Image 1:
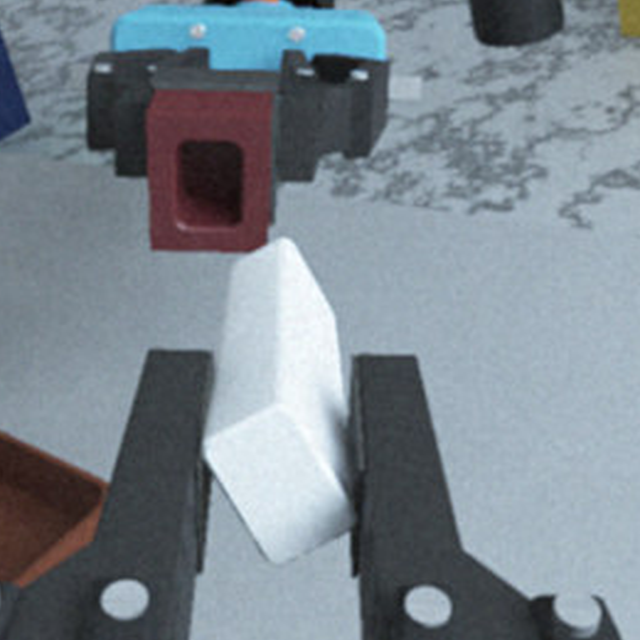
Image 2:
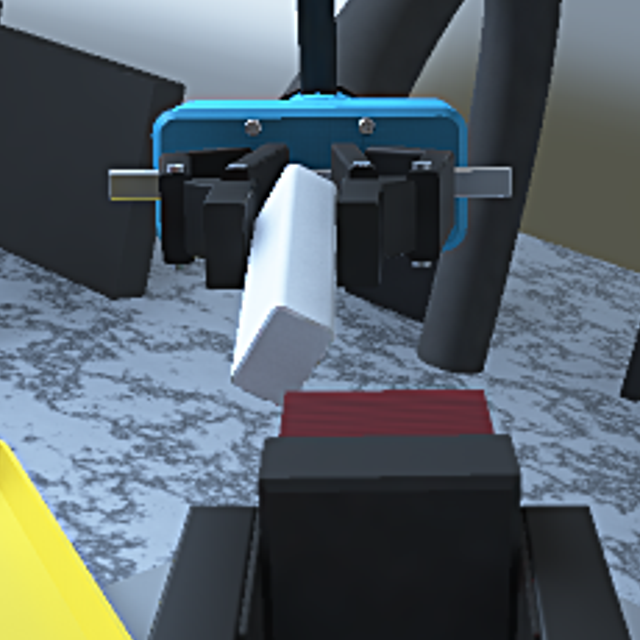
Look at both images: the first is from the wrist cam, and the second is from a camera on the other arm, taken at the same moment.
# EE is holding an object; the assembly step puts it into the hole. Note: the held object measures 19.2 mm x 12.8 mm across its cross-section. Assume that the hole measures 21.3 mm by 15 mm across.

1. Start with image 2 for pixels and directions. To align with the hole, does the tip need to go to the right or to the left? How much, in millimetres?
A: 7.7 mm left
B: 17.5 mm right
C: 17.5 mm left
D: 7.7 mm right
B
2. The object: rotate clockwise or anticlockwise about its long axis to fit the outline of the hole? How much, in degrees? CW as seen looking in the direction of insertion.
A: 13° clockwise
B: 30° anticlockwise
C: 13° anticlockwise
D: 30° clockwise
D
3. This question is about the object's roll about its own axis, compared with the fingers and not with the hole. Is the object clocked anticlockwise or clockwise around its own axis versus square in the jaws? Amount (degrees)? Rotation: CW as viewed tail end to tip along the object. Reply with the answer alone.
anticlockwise, 30°
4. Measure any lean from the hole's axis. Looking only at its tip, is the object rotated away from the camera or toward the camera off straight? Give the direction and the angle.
Away from the camera, 10°
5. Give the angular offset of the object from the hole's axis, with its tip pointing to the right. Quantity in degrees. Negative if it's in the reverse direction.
1
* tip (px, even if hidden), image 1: (282, 294)
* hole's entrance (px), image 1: (208, 186)
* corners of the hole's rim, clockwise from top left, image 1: (174, 141), (241, 143), (241, 229), (176, 227)
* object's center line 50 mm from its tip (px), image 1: (280, 415)
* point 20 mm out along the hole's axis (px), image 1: (201, 224)
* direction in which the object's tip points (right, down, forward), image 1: [-0.01, -0.21, 0.98]
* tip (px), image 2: (282, 359)
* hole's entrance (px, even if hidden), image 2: (385, 500)
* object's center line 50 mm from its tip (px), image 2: (292, 243)
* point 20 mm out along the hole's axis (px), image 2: (382, 442)
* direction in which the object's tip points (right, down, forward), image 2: [0.03, 0.46, -0.88]
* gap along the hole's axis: 52.6 mm
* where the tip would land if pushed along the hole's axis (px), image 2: (261, 490)
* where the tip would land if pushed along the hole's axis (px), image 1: (285, 180)
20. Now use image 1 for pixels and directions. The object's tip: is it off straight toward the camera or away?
Away, by 10°.
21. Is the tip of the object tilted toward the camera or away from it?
away
